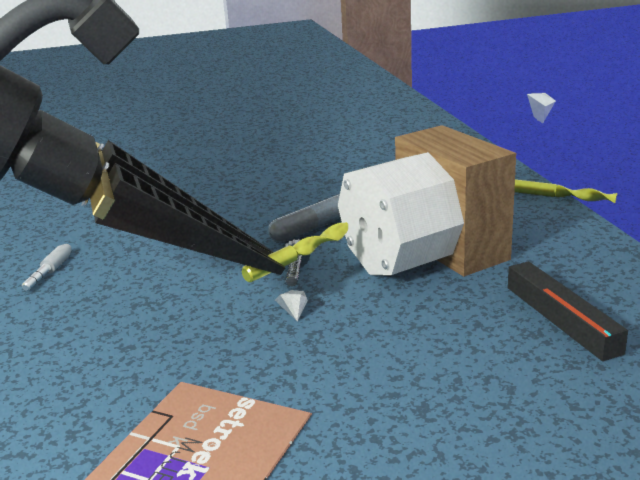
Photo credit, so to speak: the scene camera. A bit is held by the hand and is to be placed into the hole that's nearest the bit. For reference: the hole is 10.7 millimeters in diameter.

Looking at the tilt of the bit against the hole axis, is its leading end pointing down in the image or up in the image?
Up

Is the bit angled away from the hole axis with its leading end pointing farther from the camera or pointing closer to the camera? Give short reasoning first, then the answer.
If it were straight, the bit would be seen about 63° from end-on
It's seen about 52° from end-on
Its back end leans 63 - 52 = 11° closer to the camera, so its leading end points farther from the camera
=> Farther

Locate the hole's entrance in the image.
(363, 224)

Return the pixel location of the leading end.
(345, 228)

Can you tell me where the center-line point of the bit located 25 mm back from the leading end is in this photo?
(317, 241)

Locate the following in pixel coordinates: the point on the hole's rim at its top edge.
(360, 217)

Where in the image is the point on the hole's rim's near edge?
(367, 223)

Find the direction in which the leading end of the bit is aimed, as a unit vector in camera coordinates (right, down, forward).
[0.74, -0.35, 0.58]

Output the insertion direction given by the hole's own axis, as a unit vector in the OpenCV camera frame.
[0.87, -0.26, 0.42]

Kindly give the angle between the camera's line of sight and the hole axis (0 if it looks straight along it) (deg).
62

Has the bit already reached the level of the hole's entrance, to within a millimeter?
No

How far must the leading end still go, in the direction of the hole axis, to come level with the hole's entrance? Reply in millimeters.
13.5 mm

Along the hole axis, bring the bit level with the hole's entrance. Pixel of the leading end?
(363, 222)
